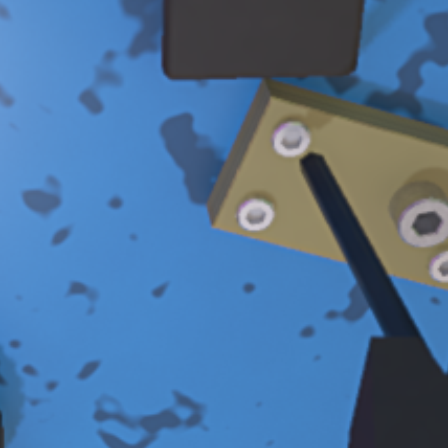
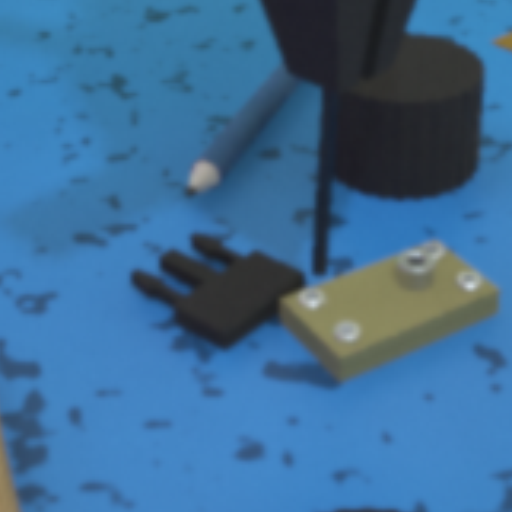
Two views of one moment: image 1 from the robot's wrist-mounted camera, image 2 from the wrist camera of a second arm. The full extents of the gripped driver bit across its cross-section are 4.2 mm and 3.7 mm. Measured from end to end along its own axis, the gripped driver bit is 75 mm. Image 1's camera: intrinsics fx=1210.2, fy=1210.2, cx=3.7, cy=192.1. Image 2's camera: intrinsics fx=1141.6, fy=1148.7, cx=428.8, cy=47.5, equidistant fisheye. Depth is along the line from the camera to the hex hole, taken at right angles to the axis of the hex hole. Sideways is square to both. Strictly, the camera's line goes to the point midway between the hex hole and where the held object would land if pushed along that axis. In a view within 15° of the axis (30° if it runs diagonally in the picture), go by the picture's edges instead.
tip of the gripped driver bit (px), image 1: [310, 162]
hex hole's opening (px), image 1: [427, 224]
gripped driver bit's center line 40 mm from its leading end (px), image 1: [393, 317]
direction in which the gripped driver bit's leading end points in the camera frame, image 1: [-0.05, -0.53, 0.85]
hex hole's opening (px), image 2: [415, 259]
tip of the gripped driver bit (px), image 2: [318, 273]
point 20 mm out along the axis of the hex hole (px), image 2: [418, 188]
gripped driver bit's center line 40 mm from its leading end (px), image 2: [328, 118]
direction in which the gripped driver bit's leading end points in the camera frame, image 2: [-0.10, 0.92, 0.38]
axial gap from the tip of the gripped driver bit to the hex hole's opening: 1.7 mm
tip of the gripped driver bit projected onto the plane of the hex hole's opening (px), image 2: [319, 278]
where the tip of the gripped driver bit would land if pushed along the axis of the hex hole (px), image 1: [308, 156]
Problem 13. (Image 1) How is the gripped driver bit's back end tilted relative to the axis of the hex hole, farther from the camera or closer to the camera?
farther
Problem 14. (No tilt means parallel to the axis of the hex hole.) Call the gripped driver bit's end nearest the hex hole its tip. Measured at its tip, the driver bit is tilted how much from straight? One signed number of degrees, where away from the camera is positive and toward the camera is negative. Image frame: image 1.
-3°
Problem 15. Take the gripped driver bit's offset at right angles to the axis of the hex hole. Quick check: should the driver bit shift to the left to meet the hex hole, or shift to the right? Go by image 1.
It should shift to the right.
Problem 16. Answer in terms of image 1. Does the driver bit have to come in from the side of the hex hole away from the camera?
No
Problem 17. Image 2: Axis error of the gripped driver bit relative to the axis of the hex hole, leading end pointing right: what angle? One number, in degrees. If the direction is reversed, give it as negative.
-3
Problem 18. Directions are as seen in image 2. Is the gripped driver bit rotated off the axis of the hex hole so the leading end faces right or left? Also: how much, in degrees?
left, 3°
